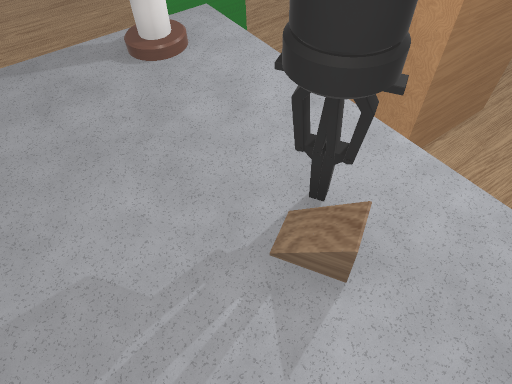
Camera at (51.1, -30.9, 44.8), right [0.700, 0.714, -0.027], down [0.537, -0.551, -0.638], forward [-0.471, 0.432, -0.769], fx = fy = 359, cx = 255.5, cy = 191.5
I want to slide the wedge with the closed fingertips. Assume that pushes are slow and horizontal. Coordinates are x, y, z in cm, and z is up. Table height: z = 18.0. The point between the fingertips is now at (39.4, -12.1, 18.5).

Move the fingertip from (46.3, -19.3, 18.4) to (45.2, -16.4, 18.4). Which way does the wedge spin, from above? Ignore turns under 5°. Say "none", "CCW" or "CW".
CCW
